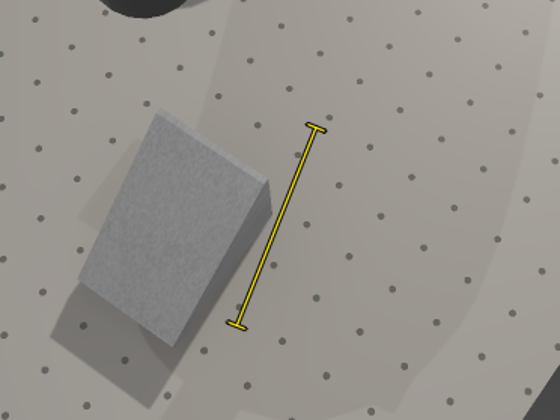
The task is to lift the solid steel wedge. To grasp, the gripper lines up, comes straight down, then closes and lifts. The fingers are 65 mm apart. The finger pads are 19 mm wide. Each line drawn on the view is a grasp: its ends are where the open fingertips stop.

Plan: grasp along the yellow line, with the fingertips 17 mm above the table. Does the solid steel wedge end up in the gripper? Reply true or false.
false
